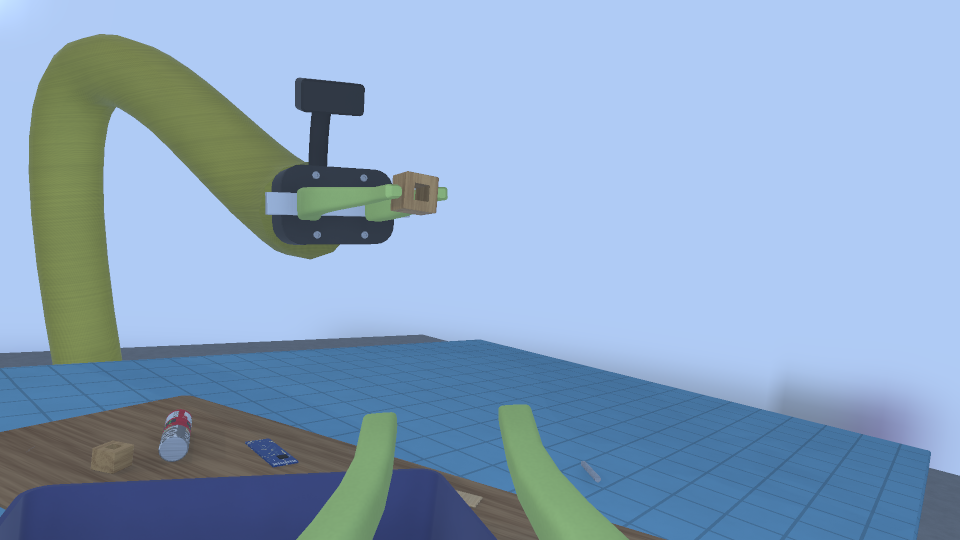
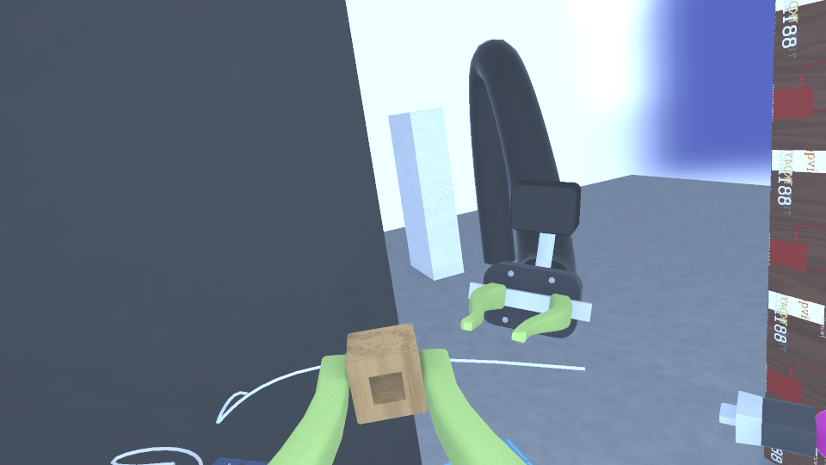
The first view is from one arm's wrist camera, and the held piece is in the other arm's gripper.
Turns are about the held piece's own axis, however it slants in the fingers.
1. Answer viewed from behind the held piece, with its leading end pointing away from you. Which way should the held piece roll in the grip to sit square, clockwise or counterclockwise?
clockwise
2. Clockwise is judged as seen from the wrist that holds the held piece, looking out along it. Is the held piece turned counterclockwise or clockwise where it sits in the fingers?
counterclockwise
